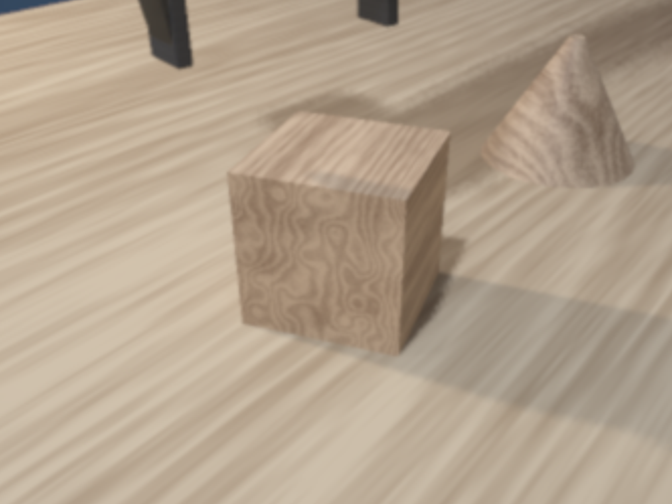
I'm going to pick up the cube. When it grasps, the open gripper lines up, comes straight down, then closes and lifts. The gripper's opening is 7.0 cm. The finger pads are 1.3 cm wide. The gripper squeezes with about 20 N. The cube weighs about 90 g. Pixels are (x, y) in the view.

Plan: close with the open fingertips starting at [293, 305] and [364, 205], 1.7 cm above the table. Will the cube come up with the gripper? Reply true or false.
true
